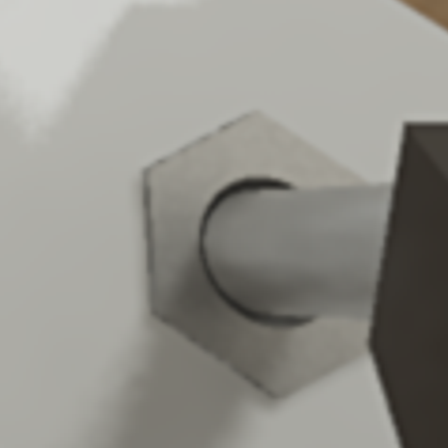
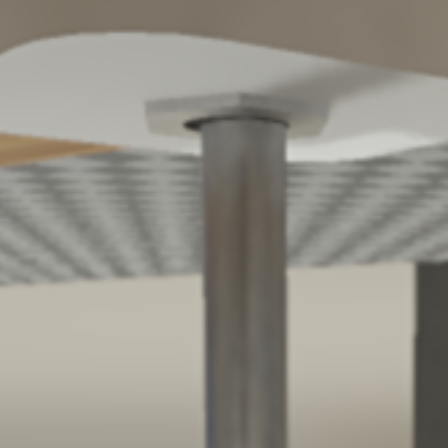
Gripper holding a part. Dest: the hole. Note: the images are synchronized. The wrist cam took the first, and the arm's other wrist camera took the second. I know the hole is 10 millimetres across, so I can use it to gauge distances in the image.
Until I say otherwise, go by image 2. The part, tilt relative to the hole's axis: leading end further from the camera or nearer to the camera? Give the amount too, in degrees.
nearer, 0.2°
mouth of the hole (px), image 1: (270,251)
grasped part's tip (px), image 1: (261,251)
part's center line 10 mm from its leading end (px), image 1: (333,252)
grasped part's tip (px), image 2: (244,127)
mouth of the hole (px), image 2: (236,126)
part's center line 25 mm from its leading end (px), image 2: (246,398)
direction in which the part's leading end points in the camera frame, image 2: [0.00, -0.99, -0.14]
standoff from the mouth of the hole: 0.2 mm
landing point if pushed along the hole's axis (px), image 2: (244,126)
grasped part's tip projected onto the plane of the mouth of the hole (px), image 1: (260,251)
